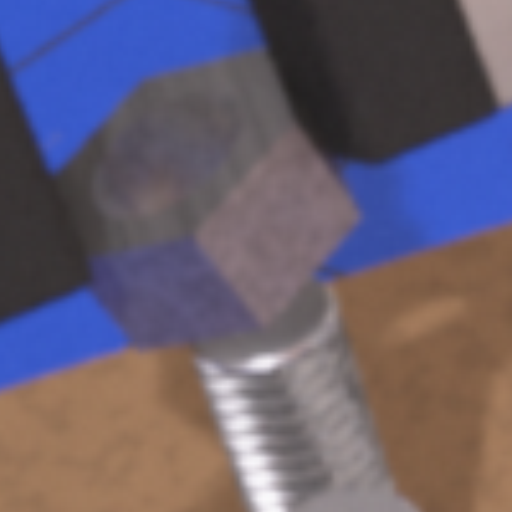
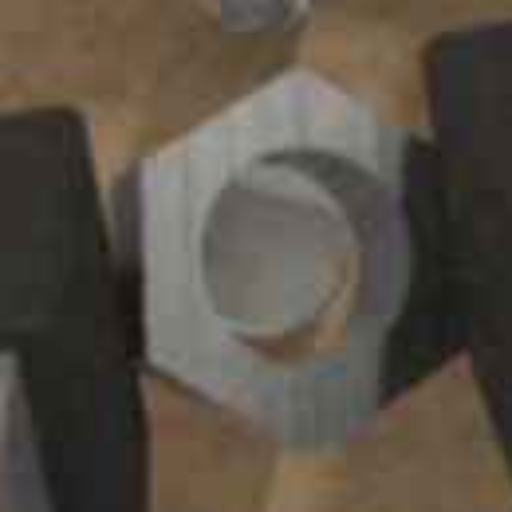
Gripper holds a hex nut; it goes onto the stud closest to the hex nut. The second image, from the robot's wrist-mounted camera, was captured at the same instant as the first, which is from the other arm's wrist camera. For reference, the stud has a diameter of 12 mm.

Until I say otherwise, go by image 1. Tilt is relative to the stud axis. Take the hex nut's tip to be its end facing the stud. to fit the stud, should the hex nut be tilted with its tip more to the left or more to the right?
left
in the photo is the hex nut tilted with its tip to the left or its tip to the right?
right
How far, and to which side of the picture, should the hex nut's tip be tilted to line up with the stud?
16° to the left
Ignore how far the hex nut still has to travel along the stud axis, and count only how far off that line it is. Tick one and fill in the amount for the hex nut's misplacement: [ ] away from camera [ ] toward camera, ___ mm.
Away from camera, 1.4 mm
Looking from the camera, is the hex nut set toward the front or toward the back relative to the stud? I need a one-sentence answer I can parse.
It is set toward the back.
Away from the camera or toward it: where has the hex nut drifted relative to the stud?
Away from it
